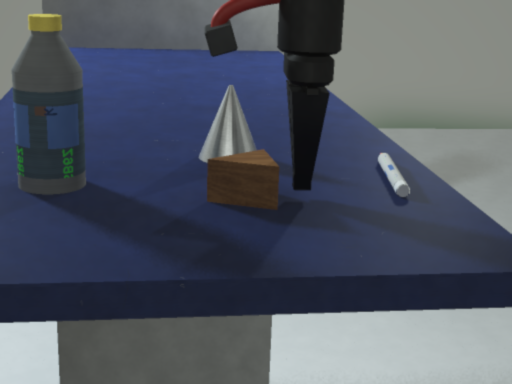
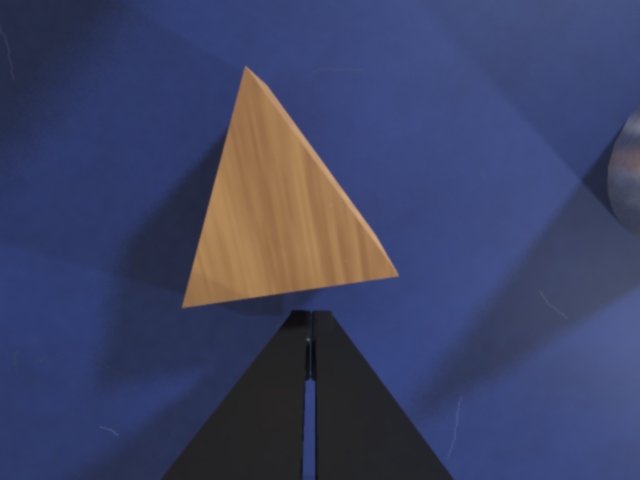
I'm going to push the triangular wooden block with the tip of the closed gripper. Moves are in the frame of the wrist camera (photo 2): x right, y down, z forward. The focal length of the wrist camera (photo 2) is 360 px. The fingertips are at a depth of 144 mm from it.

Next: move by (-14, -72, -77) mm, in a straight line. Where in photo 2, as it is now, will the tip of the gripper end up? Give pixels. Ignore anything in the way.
(223, 45)

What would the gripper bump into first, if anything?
The triangular wooden block
